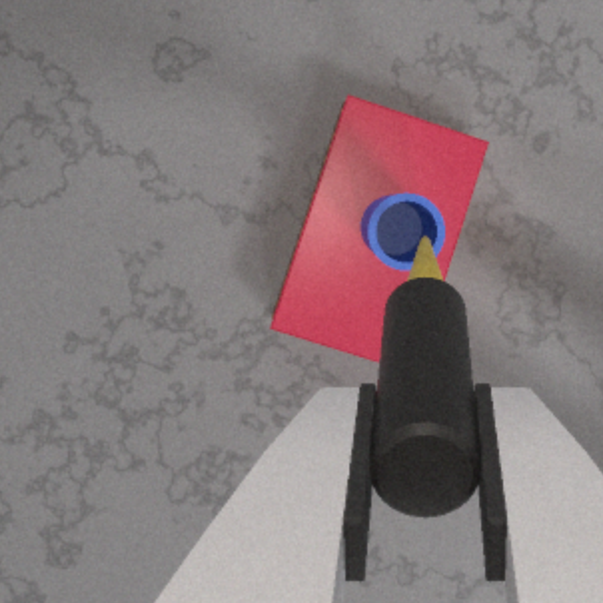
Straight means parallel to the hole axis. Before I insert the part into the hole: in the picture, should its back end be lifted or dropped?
Lifted
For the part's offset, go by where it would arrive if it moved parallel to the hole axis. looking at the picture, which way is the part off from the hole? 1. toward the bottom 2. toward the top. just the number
1
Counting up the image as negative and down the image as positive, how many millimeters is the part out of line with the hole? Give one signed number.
+1.5 mm
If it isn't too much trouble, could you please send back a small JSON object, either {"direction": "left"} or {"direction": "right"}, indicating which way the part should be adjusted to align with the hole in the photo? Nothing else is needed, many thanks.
{"direction": "left"}
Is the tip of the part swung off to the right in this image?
Yes.
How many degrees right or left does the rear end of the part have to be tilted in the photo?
5.8° right.
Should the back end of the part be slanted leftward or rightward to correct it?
It should be slanted rightward.
